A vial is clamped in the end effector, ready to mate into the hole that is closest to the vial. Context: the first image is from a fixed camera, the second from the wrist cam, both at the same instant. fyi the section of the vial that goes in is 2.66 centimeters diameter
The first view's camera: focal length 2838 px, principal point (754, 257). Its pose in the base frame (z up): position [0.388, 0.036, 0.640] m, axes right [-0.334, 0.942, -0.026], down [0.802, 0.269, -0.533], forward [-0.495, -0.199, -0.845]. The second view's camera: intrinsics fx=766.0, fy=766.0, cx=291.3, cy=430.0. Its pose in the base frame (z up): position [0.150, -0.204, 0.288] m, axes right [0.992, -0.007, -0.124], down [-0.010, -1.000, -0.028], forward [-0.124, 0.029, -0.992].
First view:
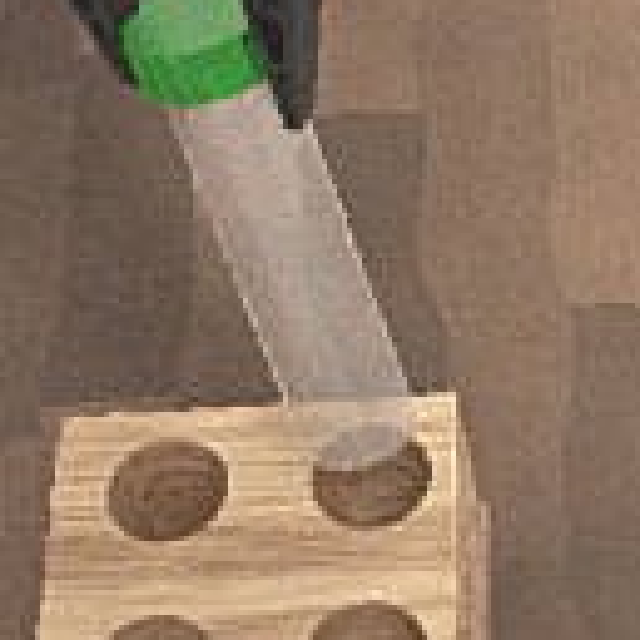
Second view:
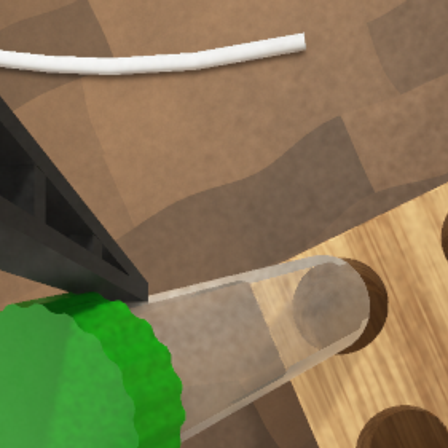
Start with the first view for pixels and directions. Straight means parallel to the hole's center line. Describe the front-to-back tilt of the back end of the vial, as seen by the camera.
Leaning away from the camera
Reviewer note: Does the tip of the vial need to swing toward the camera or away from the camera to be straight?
The tip needs to swing 21° away from the camera.
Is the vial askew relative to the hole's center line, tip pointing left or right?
right
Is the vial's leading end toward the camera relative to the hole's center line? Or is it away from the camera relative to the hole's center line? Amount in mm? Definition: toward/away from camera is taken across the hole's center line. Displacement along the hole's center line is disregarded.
away, 2.9 mm
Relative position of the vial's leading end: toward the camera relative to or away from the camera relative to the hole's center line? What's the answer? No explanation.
away
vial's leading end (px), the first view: (362, 436)
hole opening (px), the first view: (371, 476)
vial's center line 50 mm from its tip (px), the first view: (293, 258)
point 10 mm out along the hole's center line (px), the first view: (364, 453)
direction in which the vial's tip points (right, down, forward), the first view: [0.22, 0.80, 0.55]
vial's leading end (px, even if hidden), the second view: (324, 304)
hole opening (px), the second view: (339, 306)
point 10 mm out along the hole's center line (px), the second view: (335, 300)
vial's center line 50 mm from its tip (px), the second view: (240, 337)
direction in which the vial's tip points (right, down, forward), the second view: [0.40, -0.29, 0.87]
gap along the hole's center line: 12.7 mm
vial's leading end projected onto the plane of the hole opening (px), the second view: (331, 311)
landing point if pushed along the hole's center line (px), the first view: (370, 466)
